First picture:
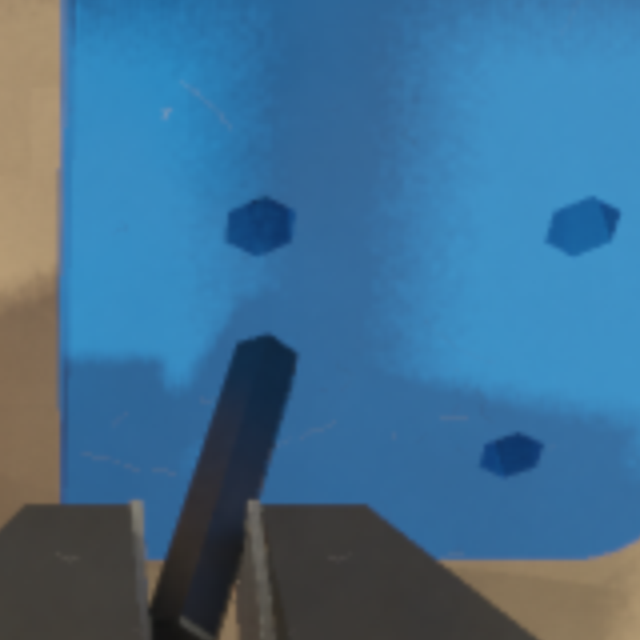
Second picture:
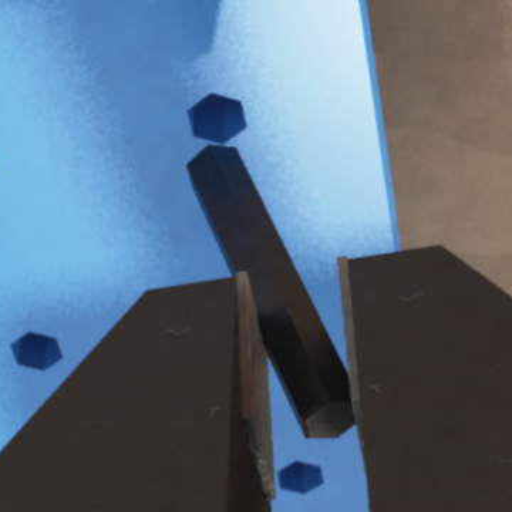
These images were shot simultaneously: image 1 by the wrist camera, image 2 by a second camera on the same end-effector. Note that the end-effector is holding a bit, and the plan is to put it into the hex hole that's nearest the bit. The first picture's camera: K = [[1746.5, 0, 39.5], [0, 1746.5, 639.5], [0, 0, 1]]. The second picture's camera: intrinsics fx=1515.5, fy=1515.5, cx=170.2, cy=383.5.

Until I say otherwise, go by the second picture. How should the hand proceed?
Tilt the bit's rear end 17° to the left and 3° toward the viewer, pivoting on its tip. Shift the bit 3.3 mm away from the viewer. Then slide it straight in.
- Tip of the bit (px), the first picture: [266, 359]
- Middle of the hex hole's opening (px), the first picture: [260, 227]
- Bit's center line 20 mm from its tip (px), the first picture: [215, 522]
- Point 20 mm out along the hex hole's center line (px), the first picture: [280, 399]
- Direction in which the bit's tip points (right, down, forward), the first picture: [0.27, -0.70, 0.66]
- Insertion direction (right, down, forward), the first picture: [0.00, -0.80, 0.60]
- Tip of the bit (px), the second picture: [212, 164]
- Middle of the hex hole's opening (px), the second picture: [217, 118]
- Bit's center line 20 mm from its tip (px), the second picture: [280, 308]
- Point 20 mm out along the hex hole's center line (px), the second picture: [218, 244]
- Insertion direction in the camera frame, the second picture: [0.02, -0.70, 0.71]
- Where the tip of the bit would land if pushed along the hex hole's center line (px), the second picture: [212, 91]
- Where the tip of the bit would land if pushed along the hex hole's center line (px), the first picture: [255, 258]
